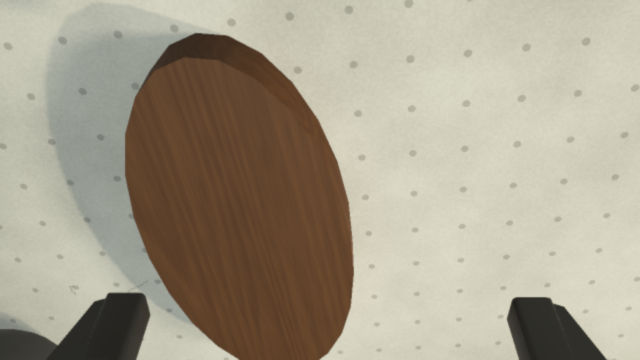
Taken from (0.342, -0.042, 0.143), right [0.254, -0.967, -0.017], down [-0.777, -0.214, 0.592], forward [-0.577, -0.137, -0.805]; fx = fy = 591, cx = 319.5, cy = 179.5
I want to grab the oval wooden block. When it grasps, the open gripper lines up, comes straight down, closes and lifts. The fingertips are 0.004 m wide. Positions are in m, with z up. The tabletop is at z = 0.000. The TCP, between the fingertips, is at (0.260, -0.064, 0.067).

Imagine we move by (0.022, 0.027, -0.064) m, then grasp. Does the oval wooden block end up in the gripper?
No

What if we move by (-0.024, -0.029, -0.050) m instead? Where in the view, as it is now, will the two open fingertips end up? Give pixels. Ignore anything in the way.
(287, 244) and (524, 247)

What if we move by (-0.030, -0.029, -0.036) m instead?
(278, 294) and (526, 297)
